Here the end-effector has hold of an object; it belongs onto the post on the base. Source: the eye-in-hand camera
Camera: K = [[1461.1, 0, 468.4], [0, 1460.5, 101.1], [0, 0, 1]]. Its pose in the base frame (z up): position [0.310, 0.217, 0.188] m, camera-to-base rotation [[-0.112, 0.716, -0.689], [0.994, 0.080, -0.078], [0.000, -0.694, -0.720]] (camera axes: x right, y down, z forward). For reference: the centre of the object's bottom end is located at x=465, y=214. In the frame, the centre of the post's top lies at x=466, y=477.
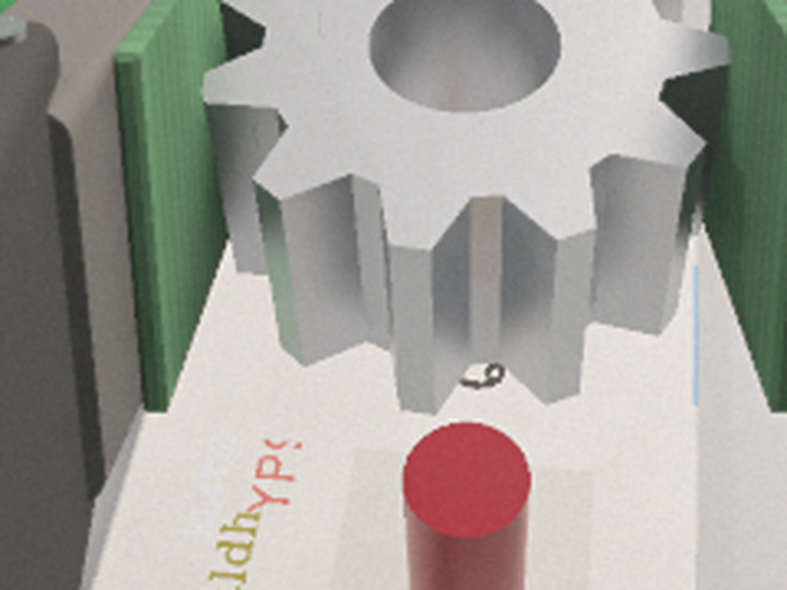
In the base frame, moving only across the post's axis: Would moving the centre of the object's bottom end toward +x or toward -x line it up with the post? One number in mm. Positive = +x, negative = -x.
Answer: +0.3
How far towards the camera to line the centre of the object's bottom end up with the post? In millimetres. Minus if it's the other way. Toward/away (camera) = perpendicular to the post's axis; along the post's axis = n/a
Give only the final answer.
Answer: +0.3
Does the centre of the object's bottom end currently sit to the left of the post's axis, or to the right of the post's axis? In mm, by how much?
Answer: 0.0 mm
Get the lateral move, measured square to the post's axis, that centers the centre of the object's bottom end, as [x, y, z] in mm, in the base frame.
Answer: [0.3, 0.1, 0.0]
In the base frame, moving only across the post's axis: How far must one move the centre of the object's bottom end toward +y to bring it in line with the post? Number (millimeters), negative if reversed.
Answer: +0.1
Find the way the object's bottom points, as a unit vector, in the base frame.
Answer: [0.00, 0.00, -1.00]
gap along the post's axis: 42.3 mm
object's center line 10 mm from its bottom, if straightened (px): x=465, y=132
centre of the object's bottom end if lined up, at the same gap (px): x=465, y=217
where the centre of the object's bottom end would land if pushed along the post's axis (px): x=466, y=475
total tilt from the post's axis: 0.1 deg
